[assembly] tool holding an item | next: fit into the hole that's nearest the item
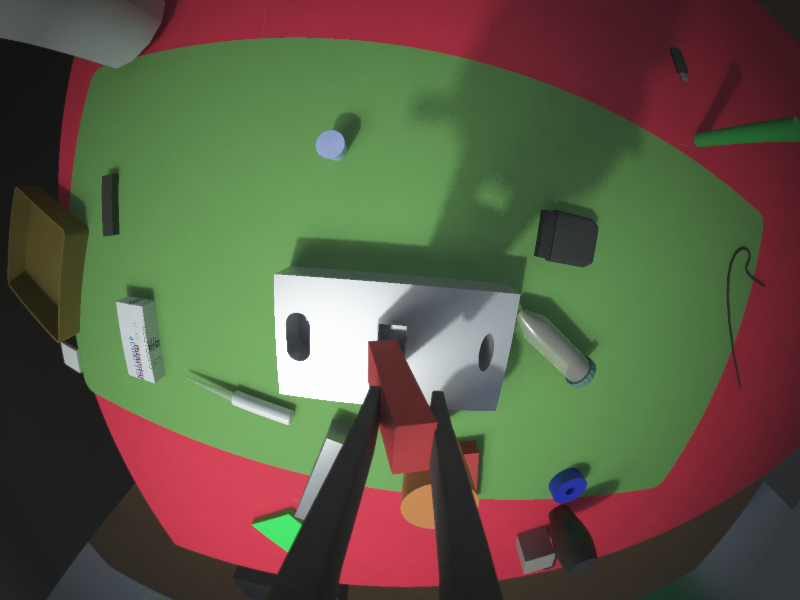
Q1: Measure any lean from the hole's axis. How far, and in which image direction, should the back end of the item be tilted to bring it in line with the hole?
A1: 13° to the left
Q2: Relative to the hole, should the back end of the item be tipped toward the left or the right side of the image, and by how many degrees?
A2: Toward the left side, 13 degrees
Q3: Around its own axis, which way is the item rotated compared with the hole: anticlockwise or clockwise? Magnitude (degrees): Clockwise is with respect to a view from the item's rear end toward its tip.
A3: anticlockwise, 2°
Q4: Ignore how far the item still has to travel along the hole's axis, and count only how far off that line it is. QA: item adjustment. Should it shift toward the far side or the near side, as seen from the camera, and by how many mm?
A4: Near side, 4.7 mm
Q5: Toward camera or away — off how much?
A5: 4.7 mm away from the camera.
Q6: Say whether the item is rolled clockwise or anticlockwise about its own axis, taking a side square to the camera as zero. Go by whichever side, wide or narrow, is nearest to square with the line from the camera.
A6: clockwise
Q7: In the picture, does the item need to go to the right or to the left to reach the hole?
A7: It needs to go to the right.
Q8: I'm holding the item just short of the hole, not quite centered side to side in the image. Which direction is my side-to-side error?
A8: Leftward.
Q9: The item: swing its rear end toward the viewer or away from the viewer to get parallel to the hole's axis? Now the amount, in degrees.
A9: toward, 1°
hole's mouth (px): [391, 346]
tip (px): [381, 360]
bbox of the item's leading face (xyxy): [367, 339, 396, 380]
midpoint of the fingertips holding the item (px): [405, 407]
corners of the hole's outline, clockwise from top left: [378, 323], [408, 326], [404, 368], [376, 365]
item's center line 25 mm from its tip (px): [390, 384]
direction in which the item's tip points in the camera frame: [-0.21, -0.30, 0.93]
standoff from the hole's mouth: 10.5 mm
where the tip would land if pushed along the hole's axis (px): [382, 353]
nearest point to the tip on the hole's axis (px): [391, 354]
